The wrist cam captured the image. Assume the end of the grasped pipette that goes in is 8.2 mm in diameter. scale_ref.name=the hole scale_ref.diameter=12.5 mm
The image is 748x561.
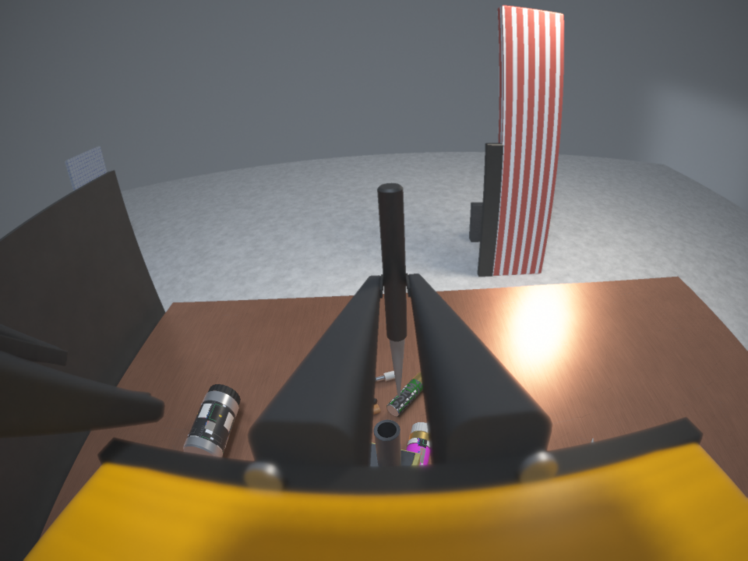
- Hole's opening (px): x=386, y=429
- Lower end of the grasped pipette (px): x=398, y=395
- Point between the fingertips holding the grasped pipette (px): x=394, y=278
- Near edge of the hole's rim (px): x=387, y=437
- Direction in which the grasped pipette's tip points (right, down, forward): [0.07, 0.84, 0.54]
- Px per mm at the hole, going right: 1.5
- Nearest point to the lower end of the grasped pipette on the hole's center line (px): x=384, y=397
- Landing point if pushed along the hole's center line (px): x=399, y=428
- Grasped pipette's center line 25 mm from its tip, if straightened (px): x=398, y=365
